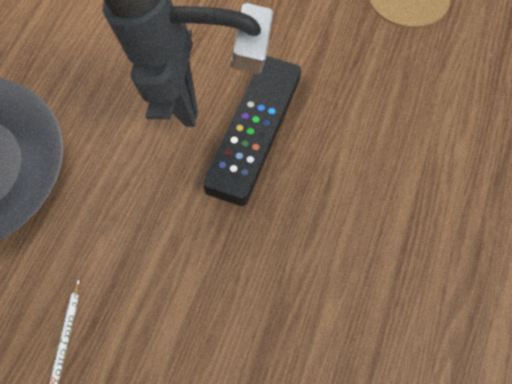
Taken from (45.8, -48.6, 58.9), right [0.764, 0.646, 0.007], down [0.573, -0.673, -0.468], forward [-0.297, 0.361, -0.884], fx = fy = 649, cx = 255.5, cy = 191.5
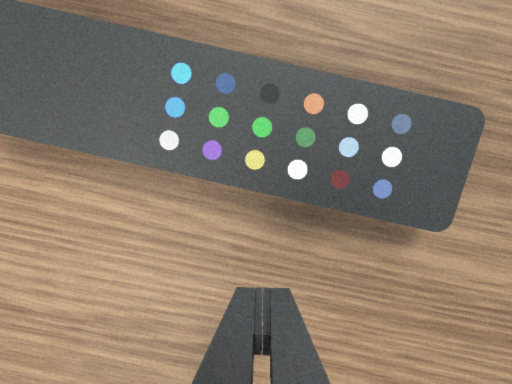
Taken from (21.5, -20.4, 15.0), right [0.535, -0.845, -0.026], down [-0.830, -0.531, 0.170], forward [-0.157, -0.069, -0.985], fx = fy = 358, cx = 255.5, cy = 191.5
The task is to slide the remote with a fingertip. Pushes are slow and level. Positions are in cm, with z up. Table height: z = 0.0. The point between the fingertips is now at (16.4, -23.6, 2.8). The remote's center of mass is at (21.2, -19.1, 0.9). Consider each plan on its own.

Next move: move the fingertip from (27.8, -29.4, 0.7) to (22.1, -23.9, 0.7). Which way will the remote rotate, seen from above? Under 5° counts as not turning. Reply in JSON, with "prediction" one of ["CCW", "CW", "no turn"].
{"prediction": "CW"}

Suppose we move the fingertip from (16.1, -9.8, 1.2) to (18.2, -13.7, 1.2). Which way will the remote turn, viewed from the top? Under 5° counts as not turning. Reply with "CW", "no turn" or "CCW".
no turn

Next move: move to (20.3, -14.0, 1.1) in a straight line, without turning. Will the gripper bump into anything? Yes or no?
Yes

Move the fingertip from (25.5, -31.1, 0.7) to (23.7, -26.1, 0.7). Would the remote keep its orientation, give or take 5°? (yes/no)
yes

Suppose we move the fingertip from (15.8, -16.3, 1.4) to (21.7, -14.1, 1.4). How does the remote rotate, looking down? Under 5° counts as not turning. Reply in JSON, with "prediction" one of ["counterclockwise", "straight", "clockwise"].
{"prediction": "clockwise"}

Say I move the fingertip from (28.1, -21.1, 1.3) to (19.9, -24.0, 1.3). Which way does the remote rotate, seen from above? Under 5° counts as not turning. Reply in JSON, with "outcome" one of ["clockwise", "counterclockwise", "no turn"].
{"outcome": "clockwise"}

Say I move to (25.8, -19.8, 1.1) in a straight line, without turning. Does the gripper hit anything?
Yes.

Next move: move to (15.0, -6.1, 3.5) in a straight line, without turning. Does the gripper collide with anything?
No

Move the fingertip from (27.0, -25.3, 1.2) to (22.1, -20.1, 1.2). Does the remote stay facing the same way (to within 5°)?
No
